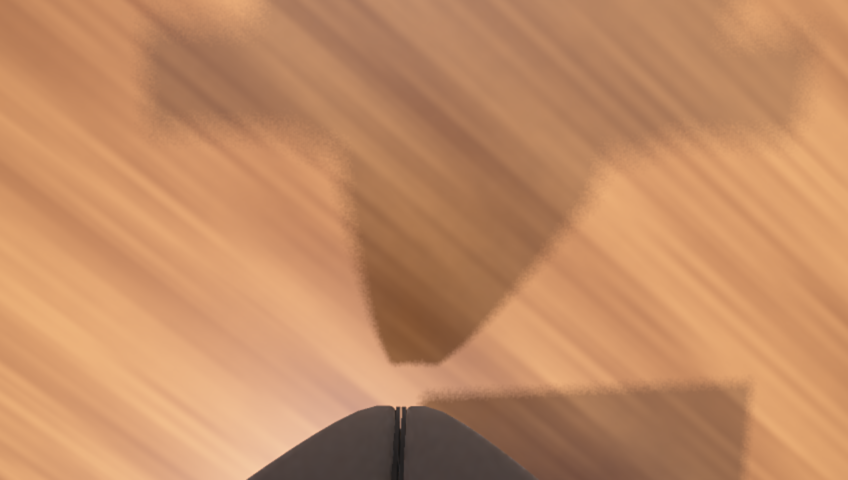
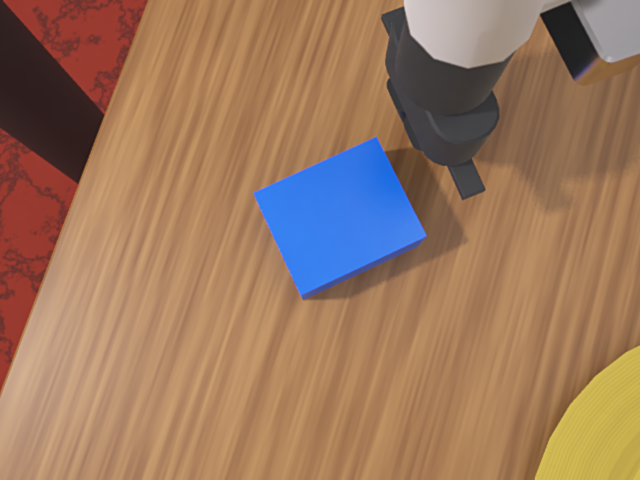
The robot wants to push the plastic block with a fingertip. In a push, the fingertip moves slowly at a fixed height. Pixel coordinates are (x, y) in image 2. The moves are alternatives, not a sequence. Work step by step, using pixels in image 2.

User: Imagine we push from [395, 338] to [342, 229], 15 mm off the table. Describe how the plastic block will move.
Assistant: Center of mass: [338, 220]
The line of the push goes through the center of mass.
That leaves almost no lever to turn it.
Answer: It slides along with almost no turn.

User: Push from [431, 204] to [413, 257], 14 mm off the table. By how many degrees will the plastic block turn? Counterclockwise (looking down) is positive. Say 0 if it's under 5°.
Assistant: Center of mass: [338, 220]
Looking along the push, its line passes 46 mm left of the center of mass.
Pushing on the left turns it clockwise.
Answer: -23
